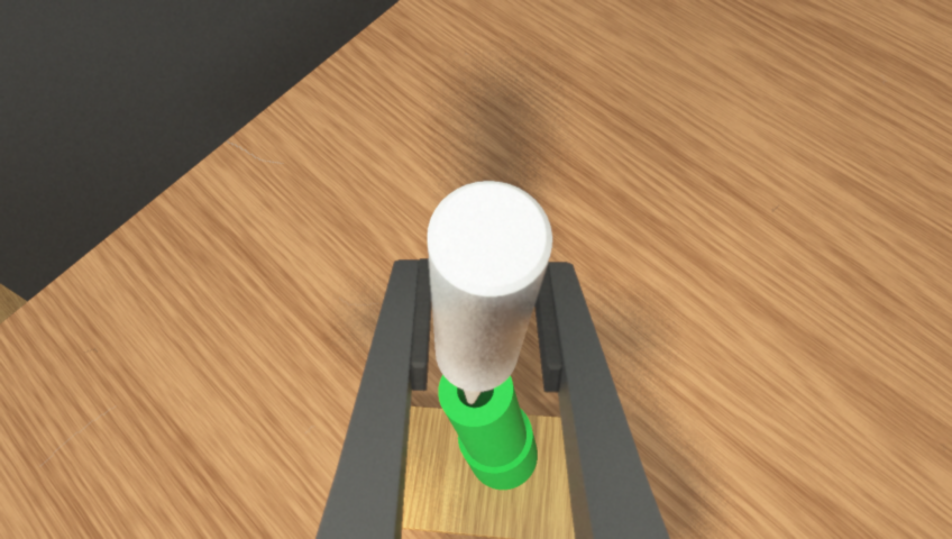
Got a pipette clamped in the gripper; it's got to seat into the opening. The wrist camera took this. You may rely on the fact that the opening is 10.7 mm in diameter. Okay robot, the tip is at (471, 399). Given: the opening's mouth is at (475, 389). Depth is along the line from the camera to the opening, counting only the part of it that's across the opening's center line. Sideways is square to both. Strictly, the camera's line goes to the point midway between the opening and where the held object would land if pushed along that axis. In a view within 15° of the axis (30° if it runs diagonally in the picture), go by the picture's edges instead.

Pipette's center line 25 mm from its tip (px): (473, 377)
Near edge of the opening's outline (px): (482, 406)
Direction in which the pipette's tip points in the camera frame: [-0.03, 0.36, 0.93]
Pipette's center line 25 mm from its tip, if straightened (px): (456, 367)
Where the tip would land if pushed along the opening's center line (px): (479, 417)
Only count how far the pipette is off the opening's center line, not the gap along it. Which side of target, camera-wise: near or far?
Near.
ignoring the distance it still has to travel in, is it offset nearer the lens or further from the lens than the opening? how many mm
nearer the lens, 8 mm
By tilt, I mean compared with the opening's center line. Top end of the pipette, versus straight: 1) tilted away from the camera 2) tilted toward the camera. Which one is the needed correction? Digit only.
1
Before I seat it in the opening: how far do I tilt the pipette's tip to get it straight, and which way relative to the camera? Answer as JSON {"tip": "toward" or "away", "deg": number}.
{"tip": "toward", "deg": 9}
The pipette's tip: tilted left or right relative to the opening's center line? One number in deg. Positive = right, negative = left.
-6
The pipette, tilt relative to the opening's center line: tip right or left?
Left
